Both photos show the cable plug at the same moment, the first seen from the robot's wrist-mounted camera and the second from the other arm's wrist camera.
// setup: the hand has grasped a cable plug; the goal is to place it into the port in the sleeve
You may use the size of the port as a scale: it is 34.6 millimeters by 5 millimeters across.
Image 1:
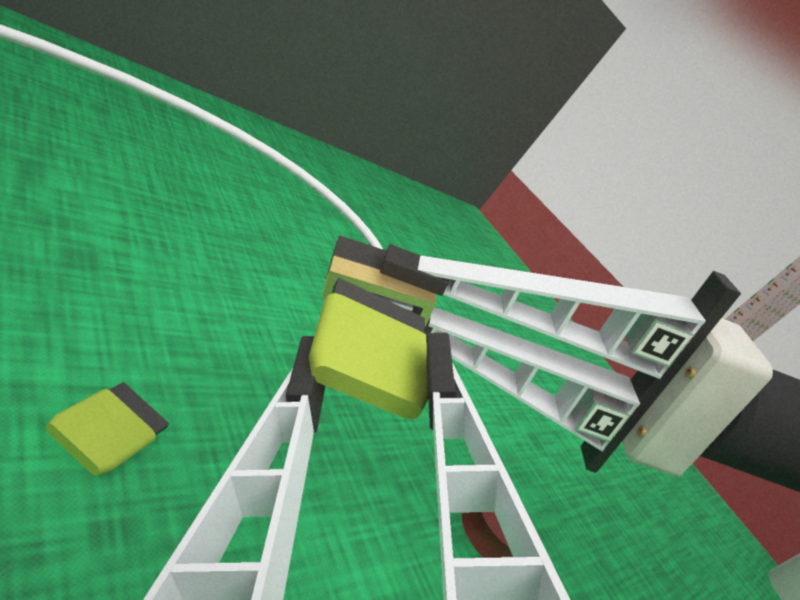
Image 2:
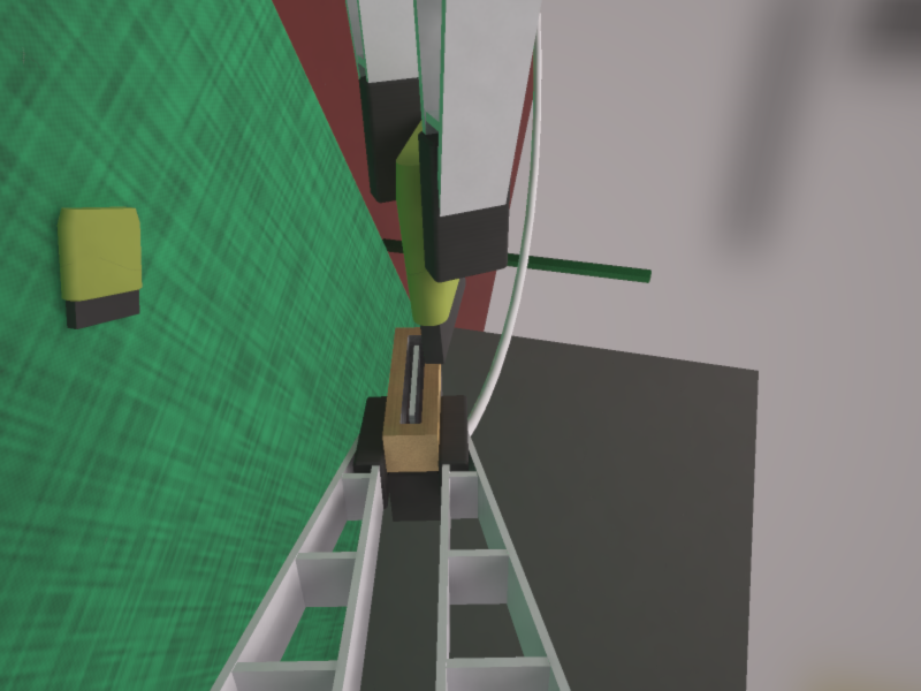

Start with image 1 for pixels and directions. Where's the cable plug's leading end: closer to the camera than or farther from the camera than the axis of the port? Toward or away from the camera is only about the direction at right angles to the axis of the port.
Closer

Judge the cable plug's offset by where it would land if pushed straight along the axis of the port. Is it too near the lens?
Yes

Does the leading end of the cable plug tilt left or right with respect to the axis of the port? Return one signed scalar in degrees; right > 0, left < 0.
2

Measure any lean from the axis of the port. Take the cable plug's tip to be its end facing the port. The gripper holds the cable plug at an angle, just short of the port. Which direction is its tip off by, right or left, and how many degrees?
Right, 2 degrees

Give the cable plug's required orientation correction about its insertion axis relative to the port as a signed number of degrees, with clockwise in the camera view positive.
-9°

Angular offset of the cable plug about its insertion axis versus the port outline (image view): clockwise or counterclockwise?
clockwise

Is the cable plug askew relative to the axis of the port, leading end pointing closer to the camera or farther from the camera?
Closer

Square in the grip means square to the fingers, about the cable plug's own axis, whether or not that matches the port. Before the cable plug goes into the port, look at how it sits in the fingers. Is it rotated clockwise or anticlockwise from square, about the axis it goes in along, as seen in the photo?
It's rotated clockwise from square.
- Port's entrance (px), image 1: [379, 300]
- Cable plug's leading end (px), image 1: [379, 302]
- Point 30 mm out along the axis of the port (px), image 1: [375, 348]
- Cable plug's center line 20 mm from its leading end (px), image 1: [375, 337]
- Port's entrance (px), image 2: [414, 375]
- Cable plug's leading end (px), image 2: [447, 321]
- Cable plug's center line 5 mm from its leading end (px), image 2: [445, 303]
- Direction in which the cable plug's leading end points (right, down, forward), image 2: [0.07, 0.81, 0.58]
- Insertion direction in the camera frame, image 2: [0.01, 0.80, 0.60]
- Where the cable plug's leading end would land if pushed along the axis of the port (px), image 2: [448, 370]
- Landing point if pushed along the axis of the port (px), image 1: [381, 280]
